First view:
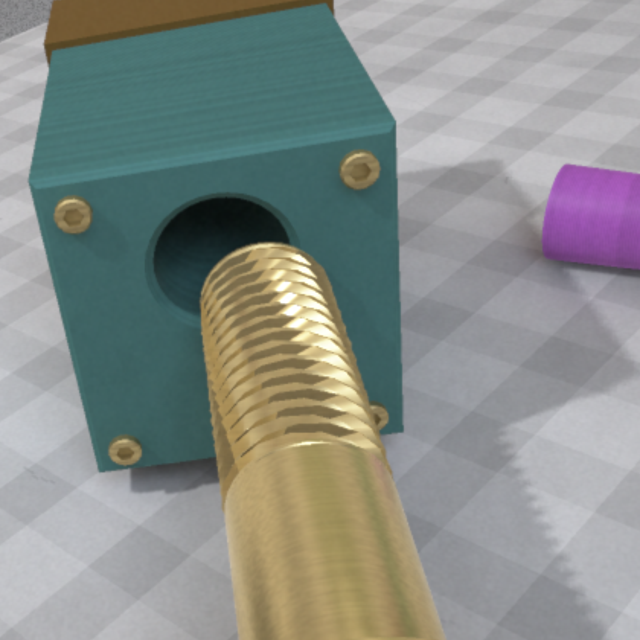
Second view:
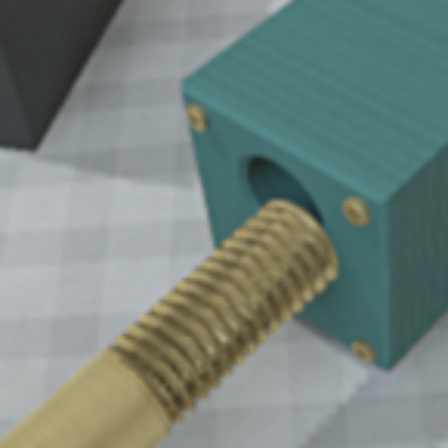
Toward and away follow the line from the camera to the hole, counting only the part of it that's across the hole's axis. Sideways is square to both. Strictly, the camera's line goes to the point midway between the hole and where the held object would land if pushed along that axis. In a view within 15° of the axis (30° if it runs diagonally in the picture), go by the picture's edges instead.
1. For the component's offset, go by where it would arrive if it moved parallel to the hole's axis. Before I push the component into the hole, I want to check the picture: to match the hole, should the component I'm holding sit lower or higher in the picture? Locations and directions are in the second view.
higher

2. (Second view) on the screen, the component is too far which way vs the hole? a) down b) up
a
